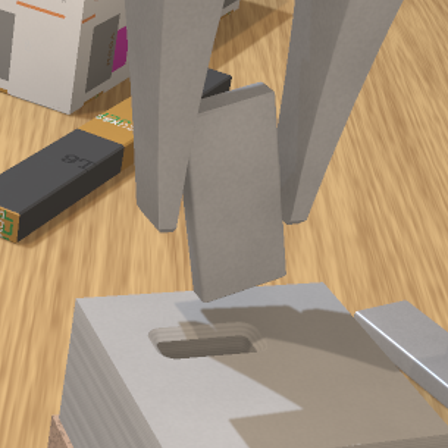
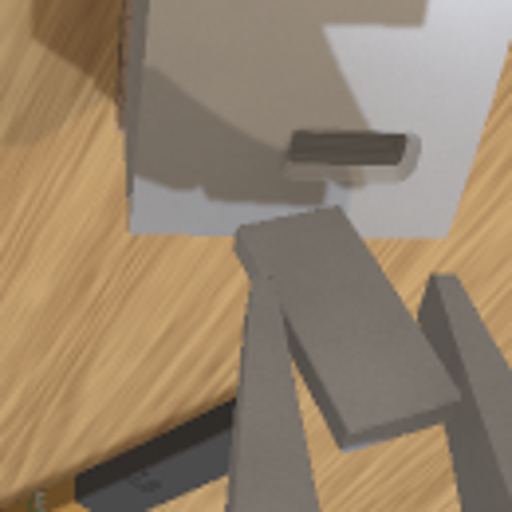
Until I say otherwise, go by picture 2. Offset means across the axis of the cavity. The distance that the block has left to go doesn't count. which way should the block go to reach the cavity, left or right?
right

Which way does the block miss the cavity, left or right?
left

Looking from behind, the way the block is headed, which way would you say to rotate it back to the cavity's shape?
Clockwise.

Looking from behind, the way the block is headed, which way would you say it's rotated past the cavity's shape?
Counterclockwise.

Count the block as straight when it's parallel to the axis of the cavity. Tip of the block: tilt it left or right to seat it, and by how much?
Right by 14°

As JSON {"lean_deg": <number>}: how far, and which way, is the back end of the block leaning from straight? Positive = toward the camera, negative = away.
{"lean_deg": -7}

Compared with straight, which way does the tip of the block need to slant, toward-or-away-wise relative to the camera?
Away from the camera

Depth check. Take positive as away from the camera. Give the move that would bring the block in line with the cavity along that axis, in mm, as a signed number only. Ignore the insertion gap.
-5.6
